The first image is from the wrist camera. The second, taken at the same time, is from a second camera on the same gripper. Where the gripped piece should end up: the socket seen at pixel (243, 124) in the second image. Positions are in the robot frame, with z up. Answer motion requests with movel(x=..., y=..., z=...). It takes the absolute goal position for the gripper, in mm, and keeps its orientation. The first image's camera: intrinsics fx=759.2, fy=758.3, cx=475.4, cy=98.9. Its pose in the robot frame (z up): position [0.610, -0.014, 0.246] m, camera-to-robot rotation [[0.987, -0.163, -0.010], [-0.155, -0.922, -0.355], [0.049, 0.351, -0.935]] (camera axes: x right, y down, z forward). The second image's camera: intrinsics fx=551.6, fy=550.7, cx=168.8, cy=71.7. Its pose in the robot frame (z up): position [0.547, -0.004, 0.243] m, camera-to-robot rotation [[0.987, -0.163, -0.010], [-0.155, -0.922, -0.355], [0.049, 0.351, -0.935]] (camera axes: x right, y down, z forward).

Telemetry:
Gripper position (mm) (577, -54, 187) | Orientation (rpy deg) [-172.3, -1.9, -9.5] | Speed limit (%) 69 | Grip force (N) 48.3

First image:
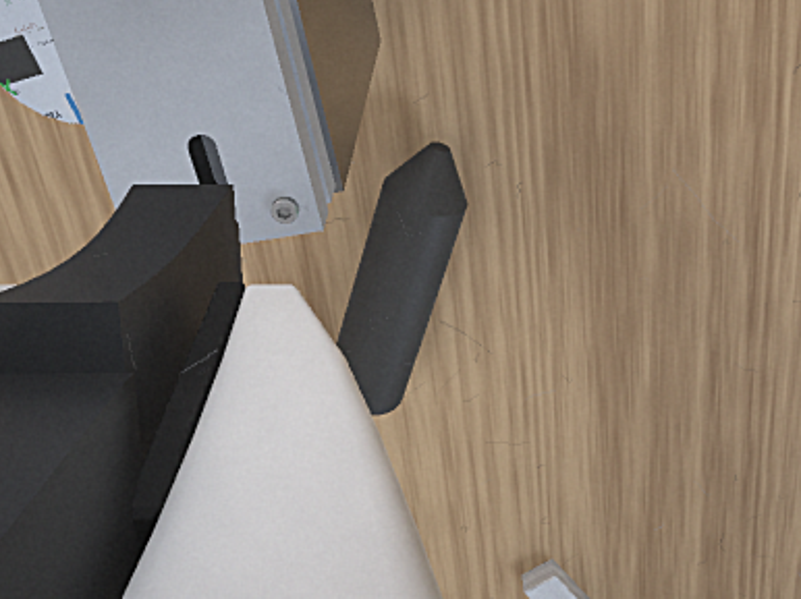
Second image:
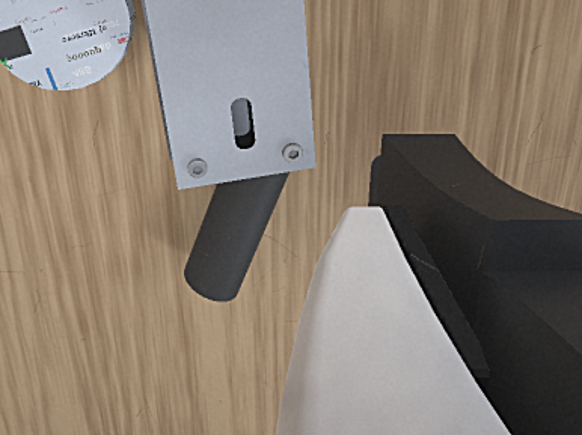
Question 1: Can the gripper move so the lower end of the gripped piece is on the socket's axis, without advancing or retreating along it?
movel(x=561, y=-60, z=187)
